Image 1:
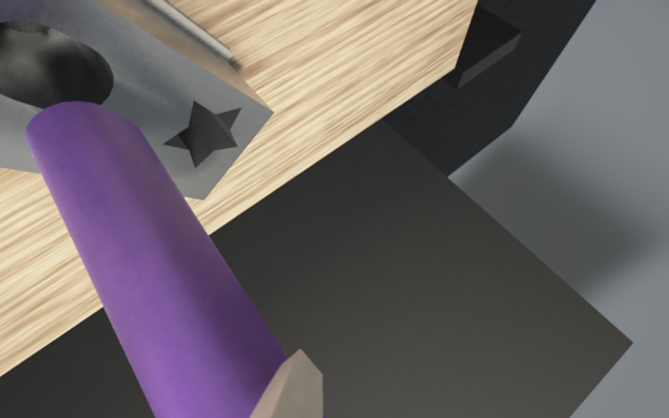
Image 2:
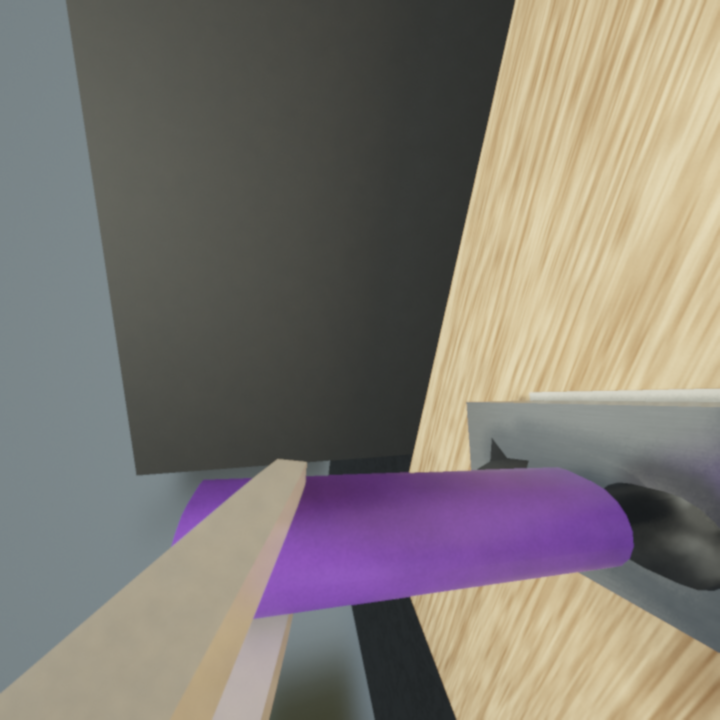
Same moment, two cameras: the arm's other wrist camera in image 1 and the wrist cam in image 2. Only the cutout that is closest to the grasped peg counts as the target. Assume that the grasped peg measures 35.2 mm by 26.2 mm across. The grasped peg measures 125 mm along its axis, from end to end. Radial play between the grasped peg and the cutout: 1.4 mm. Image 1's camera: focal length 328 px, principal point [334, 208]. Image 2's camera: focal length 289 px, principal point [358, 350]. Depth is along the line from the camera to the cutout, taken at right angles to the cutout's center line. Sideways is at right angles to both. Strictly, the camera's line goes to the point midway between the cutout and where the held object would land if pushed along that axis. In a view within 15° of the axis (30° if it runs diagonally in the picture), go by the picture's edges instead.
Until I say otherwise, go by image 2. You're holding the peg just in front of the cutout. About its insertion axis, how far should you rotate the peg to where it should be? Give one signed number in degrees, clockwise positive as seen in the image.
-11°

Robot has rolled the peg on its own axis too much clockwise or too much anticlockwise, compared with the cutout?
clockwise

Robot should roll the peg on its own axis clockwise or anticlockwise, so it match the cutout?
anticlockwise

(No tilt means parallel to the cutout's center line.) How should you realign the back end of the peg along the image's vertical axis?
Tilt it down

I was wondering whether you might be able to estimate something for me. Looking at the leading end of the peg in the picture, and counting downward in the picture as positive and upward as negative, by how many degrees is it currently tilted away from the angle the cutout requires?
+3°

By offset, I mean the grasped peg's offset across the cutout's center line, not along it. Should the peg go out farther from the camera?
No

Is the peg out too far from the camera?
Yes

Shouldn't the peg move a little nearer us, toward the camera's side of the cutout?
Yes

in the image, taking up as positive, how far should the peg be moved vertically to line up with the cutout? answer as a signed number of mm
-9.4 mm
